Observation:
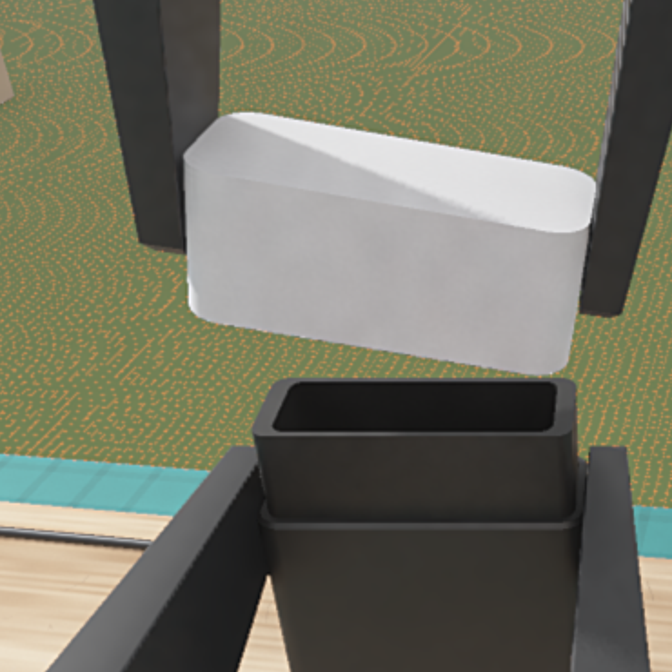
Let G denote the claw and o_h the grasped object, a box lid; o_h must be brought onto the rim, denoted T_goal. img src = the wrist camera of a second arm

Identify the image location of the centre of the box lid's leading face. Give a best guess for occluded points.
(390, 312)

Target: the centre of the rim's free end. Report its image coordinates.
(418, 405)

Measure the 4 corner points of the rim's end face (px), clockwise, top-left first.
(275, 377), (577, 377), (572, 435), (247, 435)

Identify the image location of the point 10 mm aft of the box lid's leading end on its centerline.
(394, 241)

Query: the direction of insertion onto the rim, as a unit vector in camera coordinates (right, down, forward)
[0.00, 0.84, 0.55]

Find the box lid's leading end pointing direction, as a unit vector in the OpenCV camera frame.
[-0.17, 0.82, 0.55]

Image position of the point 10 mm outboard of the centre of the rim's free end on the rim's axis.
(410, 339)

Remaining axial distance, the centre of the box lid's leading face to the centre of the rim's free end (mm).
14 mm

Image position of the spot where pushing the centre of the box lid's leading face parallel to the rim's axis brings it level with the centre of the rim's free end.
(401, 403)

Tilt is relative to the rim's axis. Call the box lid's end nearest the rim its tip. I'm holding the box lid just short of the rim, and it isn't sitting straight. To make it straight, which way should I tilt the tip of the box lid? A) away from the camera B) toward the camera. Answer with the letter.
B

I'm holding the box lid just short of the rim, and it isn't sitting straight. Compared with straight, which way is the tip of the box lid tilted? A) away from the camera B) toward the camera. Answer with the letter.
A

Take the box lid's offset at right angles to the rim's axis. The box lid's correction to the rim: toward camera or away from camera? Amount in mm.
Toward camera, 1 mm.

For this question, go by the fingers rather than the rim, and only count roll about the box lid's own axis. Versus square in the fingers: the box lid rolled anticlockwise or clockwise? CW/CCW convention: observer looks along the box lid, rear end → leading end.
clockwise

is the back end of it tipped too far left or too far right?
right

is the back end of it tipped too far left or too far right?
right

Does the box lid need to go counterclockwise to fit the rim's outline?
Yes

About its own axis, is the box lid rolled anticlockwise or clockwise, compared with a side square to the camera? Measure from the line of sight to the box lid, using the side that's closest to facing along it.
clockwise
